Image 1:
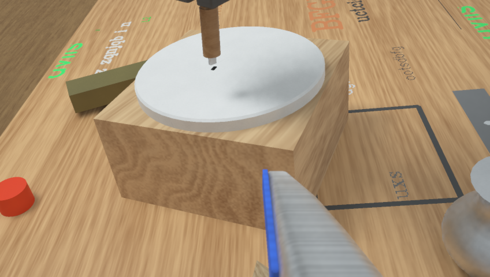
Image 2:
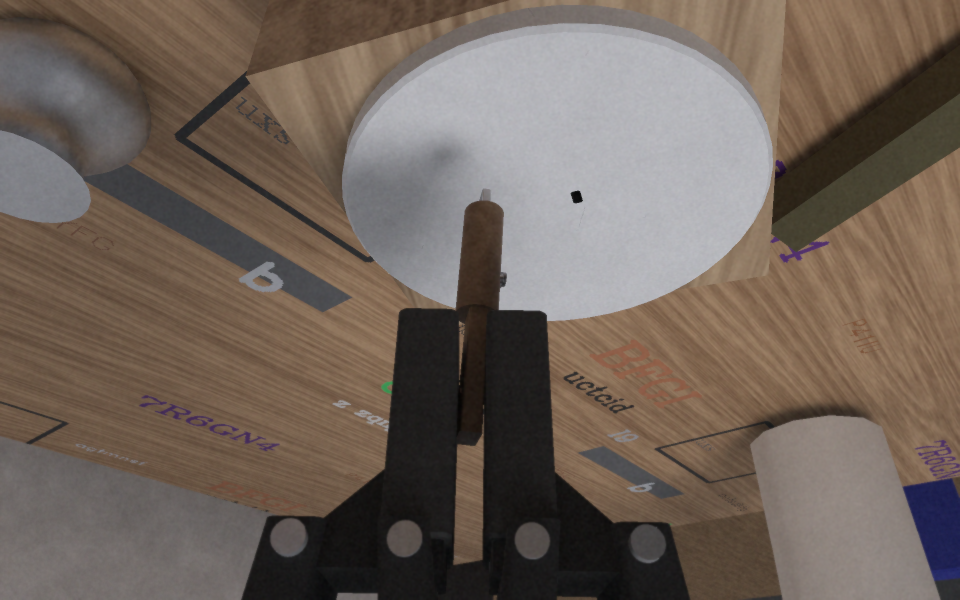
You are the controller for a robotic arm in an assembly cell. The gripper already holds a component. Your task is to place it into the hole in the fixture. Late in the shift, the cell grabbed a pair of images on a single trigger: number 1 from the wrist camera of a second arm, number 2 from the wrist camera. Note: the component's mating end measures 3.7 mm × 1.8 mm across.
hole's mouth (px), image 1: [213, 68]
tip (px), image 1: [212, 63]
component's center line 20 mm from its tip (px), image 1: [209, 22]
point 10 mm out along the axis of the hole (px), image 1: [211, 51]
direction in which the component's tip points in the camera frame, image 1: [0.03, 0.82, 0.58]
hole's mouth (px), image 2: [576, 197]
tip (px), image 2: [485, 194]
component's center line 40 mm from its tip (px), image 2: [471, 382]
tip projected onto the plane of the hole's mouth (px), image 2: [486, 131]
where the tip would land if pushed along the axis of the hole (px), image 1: [218, 96]

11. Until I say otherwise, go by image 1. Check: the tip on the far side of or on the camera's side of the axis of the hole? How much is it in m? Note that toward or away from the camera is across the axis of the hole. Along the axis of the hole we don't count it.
camera's side, 0.029 m

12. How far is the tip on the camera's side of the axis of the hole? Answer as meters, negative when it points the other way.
0.029

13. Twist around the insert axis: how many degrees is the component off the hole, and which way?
27.9°, clockwise

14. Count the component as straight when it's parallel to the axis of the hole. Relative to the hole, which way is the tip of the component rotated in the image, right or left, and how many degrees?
Left, 5.1 degrees

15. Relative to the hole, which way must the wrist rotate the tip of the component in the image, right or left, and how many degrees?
Right, 5.1 degrees

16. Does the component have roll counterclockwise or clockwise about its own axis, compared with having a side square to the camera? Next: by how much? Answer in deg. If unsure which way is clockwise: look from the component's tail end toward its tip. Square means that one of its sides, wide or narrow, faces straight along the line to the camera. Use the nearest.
Hard to tell from this view: somewhere between 19.0° counterclockwise and 76.0° counterclockwise. A closer look or another angle would help.

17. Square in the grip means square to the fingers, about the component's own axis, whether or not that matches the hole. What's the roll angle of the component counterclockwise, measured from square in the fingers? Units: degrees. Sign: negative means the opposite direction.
-9.0

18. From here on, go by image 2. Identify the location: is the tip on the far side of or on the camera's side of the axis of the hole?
camera's side

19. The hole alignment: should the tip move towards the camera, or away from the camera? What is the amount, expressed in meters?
away, 0.022 m
